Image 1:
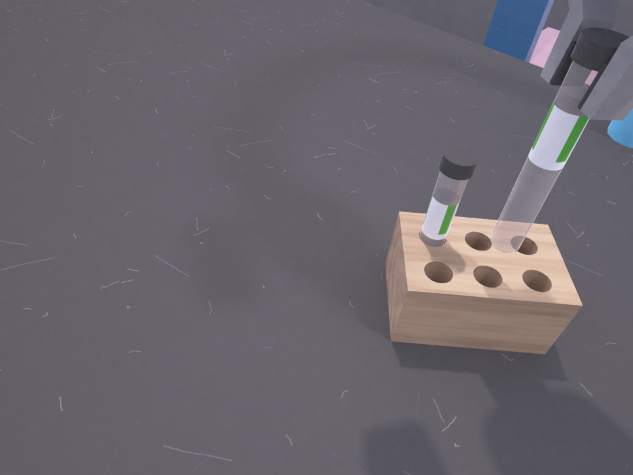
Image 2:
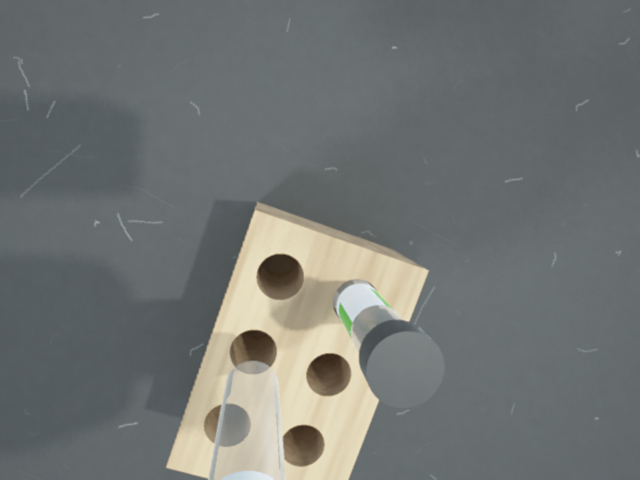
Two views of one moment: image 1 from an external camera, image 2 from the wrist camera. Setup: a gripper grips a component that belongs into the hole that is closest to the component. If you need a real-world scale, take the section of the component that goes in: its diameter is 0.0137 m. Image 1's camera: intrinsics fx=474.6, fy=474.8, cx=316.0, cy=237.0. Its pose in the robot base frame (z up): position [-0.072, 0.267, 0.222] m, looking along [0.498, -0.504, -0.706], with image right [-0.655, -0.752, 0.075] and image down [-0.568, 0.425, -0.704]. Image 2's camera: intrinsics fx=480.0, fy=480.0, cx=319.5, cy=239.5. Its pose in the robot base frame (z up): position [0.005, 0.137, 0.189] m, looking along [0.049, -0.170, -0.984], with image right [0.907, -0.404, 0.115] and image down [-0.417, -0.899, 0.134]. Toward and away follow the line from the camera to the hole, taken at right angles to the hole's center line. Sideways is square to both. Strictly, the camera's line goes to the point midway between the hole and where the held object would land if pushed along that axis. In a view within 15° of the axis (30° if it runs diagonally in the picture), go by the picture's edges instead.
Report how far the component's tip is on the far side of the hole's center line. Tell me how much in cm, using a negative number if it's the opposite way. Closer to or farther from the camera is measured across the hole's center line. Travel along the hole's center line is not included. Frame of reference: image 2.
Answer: -0.02
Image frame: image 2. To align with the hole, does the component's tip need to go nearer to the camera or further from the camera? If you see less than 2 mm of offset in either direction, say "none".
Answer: none
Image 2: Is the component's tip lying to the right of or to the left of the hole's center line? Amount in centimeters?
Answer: Right, 0.01 cm
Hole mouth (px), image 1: (487, 276)
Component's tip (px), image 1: (504, 243)
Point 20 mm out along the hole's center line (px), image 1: (501, 249)
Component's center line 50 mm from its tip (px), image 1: (548, 155)
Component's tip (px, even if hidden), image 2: (252, 384)
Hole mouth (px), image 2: (253, 352)
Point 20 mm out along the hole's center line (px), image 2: (251, 379)
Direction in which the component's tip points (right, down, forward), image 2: [-0.12, -0.13, 0.98]
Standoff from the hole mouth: 2.40 cm
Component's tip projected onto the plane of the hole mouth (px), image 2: (253, 351)
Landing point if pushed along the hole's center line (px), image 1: (487, 276)
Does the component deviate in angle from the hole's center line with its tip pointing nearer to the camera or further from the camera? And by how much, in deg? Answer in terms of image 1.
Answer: 0°
